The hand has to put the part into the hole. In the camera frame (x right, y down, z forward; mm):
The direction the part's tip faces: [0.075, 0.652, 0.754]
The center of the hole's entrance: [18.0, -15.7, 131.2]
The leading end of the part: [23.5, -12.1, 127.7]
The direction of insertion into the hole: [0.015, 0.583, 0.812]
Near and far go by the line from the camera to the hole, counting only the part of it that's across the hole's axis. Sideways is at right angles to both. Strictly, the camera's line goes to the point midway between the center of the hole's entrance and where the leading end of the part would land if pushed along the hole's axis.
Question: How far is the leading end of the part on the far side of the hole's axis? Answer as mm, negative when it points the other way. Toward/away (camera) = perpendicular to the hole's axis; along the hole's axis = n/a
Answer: -3.7

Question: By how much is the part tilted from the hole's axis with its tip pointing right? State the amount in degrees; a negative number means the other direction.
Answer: 4.5

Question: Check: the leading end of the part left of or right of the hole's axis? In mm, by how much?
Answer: 6.4 mm right

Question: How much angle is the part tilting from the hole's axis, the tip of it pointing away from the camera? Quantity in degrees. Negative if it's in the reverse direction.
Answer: -4.3
